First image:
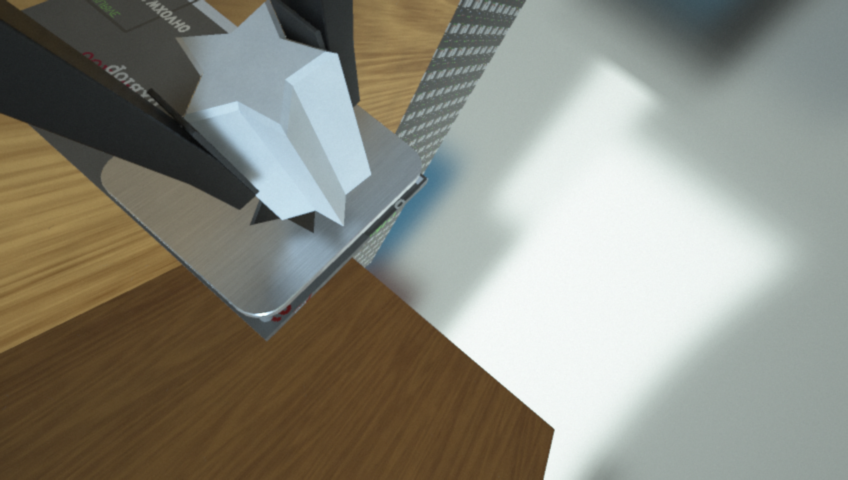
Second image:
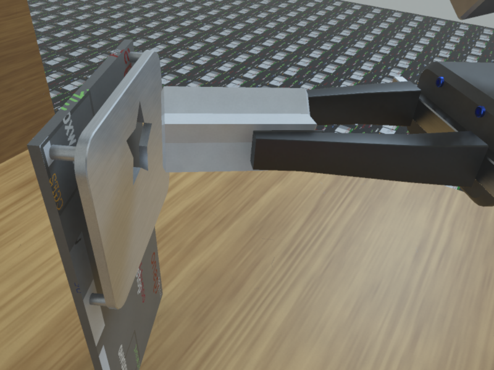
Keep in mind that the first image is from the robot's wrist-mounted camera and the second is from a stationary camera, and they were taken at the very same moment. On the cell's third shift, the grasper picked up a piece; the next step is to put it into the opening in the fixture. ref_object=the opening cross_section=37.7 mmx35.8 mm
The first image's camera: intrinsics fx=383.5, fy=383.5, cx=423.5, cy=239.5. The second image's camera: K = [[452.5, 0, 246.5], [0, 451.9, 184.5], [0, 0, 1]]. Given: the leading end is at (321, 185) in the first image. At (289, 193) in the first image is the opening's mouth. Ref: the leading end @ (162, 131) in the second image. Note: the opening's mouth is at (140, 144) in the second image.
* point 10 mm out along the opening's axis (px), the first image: (287, 179)
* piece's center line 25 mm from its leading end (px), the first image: (301, 152)
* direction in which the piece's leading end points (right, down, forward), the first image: [-0.01, 0.27, 0.96]
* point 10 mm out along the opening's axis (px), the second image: (162, 146)
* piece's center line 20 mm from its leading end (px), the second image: (209, 131)
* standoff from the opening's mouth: 0.0123 m
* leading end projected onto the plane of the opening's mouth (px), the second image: (133, 129)
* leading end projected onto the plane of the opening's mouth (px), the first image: (322, 201)
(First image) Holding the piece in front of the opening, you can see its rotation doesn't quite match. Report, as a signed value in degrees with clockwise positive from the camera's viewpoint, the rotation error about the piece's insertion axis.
+3 degrees
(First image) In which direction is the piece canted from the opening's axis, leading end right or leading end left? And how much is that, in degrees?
13 deg right
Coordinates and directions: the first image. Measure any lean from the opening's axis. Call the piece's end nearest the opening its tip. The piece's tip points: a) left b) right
b
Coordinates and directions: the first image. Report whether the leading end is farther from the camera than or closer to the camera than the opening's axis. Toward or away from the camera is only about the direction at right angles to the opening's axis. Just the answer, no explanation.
closer
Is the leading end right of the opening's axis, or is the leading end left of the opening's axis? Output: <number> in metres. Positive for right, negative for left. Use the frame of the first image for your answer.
0.0118
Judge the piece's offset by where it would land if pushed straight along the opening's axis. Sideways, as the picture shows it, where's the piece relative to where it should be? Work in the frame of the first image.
Too far right
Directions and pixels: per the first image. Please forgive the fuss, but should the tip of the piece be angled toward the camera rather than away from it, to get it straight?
Yes
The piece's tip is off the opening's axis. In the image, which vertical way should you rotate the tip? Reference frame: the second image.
Up
